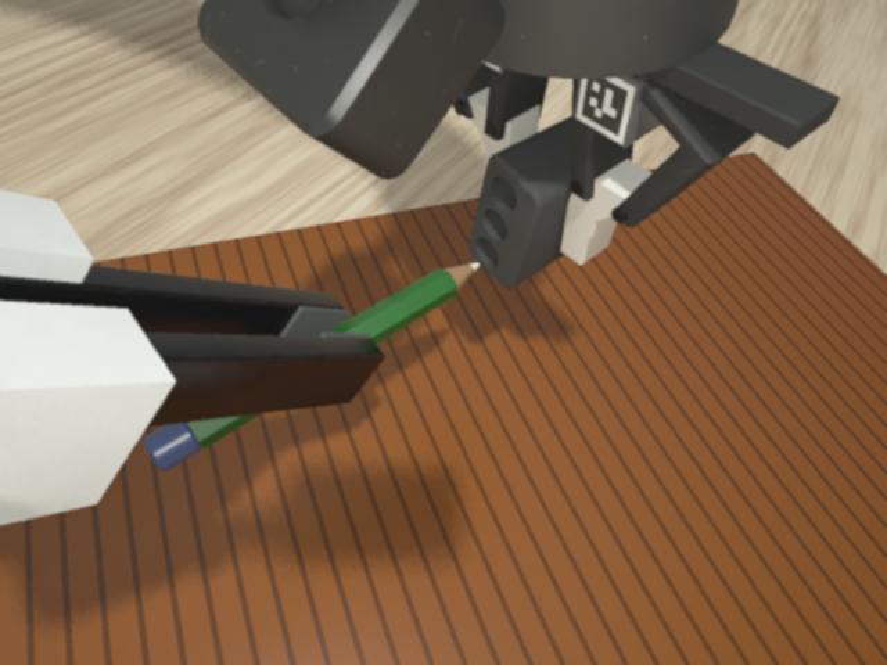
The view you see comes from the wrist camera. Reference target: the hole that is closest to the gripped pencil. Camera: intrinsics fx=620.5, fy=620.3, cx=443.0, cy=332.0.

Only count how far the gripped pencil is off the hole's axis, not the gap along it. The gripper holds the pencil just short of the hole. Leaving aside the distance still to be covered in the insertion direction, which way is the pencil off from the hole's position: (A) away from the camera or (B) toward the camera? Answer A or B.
A
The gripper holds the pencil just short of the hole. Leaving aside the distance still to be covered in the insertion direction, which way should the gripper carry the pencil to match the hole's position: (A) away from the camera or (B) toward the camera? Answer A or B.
B
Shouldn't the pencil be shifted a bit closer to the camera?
Yes
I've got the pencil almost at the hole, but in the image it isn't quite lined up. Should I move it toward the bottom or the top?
top
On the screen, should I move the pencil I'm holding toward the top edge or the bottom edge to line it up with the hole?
top
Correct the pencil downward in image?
No
